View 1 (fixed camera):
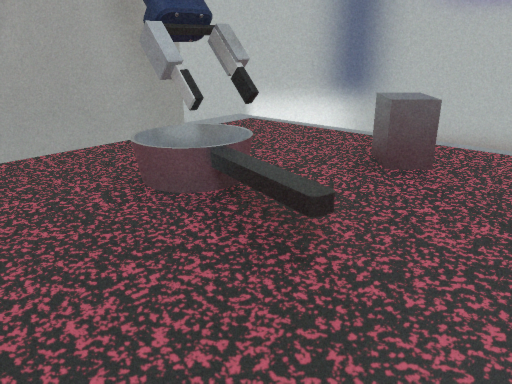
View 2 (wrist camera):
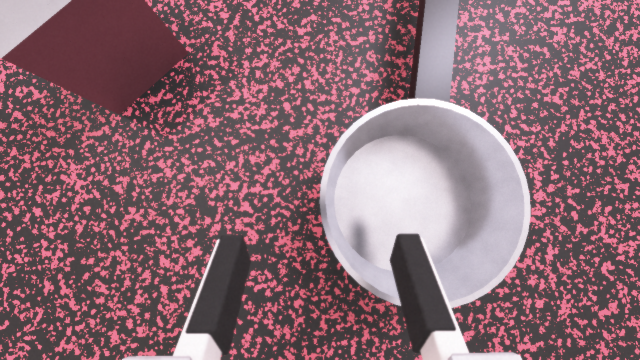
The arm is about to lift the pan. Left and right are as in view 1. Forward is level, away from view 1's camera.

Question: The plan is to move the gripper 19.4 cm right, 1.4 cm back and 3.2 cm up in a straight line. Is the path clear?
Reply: Yes.
